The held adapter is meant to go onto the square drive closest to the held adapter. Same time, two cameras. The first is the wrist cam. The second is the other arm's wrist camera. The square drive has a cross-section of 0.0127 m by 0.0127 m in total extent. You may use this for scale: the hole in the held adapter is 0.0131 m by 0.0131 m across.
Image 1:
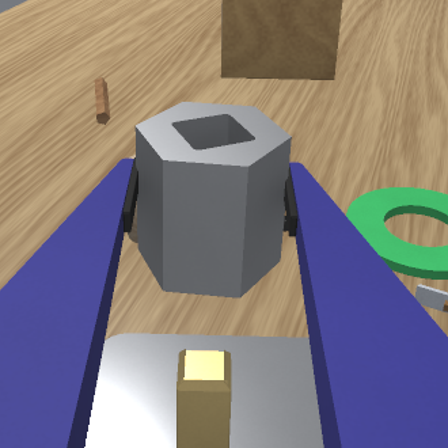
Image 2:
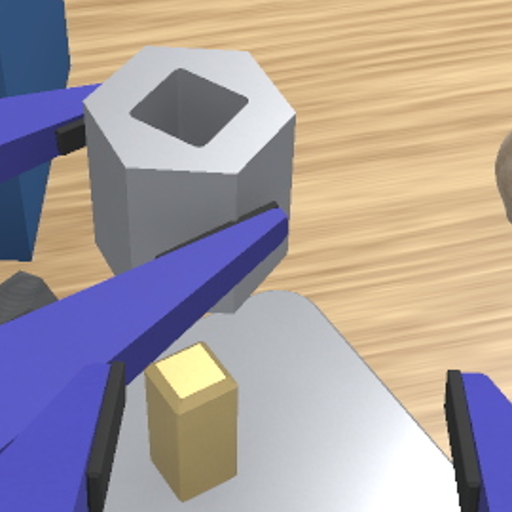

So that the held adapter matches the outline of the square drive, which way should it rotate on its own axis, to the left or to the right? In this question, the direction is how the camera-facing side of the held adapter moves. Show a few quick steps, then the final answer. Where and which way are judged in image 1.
Across its lower end, its midline runs from x=149, y=270 to x=263, y=242
Matched to the square drive, that would run from x=146, y=253 to x=270, y=258
So it's rolled about 25° to the right
Final answer: left

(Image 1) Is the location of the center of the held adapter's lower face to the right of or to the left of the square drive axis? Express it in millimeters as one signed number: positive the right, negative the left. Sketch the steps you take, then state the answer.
Lower end at x=208, y=255, square drive at x=204, y=365
Gap along the axis ≈ 31.0 mm
Pushed straight on, it lands at x=206, y=363
Its miss has a component of 1.7 px to the right
Scale that way ≈ 4.24 px/mm
Offset = 1.7 / 4.24 = 0.4 mm
Final answer: 0.4
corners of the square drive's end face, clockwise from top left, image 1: x=183, y=348, x=226, y=349, x=227, y=382, x=181, y=381
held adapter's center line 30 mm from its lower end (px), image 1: x=212, y=131
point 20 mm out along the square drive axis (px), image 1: x=205, y=297
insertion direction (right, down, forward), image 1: [-0.01, 0.89, 0.45]
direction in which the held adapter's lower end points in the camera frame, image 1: [-0.03, 0.90, 0.44]
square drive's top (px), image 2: x=190, y=370
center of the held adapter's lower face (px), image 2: x=191, y=249
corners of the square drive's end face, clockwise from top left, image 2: x=150, y=363, x=201, y=339, x=231, y=378, x=179, y=403
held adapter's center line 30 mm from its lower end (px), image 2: x=189, y=107
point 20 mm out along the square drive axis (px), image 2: x=188, y=295
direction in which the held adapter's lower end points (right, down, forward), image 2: [-0.03, 0.65, 0.76]
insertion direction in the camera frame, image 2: [-0.02, 0.66, 0.75]
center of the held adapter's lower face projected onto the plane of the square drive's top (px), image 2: x=194, y=370
